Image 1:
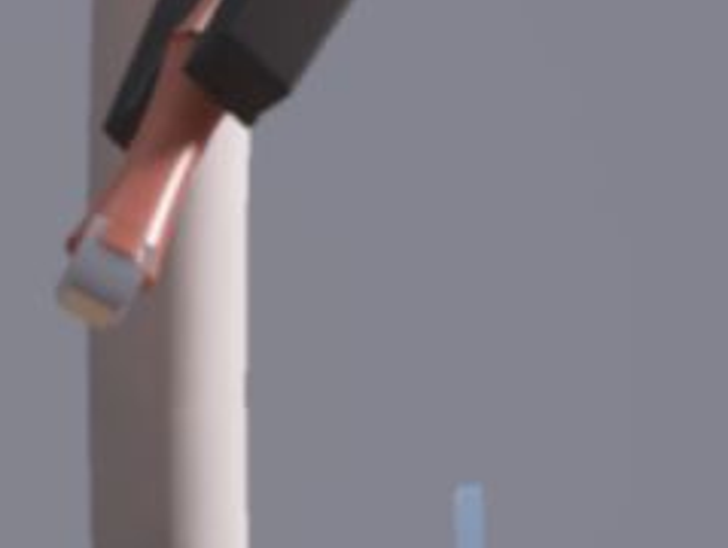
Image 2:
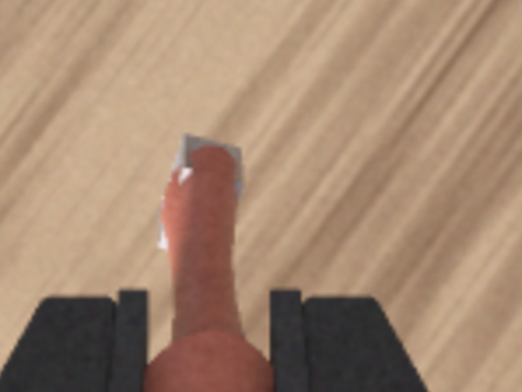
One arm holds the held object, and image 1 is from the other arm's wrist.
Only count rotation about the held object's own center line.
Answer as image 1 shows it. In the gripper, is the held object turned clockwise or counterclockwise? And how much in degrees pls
Counterclockwise, 16°
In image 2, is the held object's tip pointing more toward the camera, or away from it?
Away
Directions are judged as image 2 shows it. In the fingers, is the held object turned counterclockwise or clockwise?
Clockwise
